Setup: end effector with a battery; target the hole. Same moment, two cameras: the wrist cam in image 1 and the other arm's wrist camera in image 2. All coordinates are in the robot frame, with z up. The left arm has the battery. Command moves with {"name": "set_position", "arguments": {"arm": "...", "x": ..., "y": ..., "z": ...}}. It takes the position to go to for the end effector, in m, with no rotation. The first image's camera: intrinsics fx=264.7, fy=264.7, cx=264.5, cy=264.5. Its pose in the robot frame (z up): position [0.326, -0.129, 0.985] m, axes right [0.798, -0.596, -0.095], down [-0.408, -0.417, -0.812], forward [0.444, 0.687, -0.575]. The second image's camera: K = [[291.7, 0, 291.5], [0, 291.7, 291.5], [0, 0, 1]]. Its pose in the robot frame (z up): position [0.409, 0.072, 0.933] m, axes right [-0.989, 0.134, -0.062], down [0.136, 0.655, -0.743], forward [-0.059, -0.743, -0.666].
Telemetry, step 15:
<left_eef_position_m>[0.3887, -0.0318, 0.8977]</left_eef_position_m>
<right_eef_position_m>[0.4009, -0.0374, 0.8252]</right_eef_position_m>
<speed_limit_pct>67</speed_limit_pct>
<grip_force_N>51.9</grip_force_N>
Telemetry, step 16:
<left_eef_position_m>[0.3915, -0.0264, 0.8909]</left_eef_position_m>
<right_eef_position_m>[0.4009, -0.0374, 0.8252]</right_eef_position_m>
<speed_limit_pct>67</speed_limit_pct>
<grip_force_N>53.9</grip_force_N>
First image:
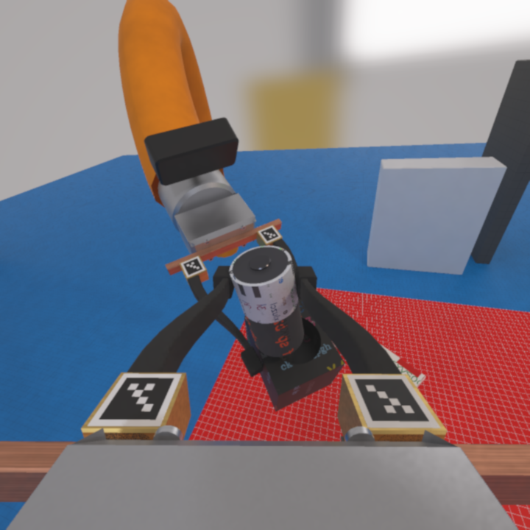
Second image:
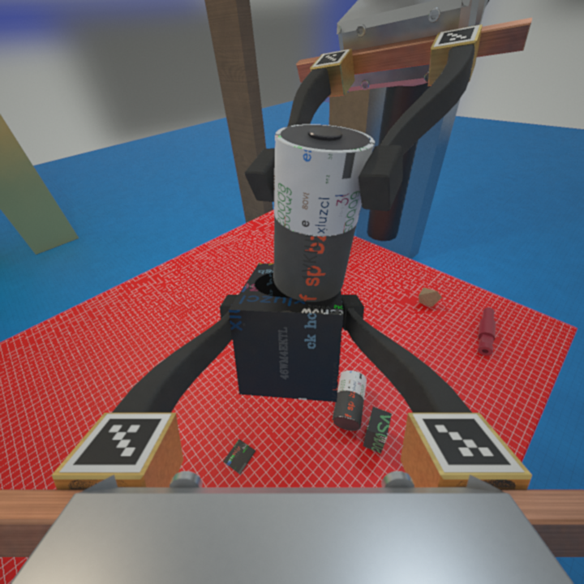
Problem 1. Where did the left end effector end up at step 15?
[0.3887, -0.0318, 0.8977]

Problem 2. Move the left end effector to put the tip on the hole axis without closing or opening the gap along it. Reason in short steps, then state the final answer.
Now at [0.3915, -0.0264, 0.8909]
Move by [0.0089, -0.0074, -0.0013]
x: 0.3915 + 0.0089 = 0.4004
y: -0.0264 - 0.0074 = -0.0338
z: 0.8909 - 0.0013 = 0.8896
Final answer: {"name": "set_position", "arguments": {"arm": "left", "x": 0.4004, "y": -0.0338, "z": 0.8896}}
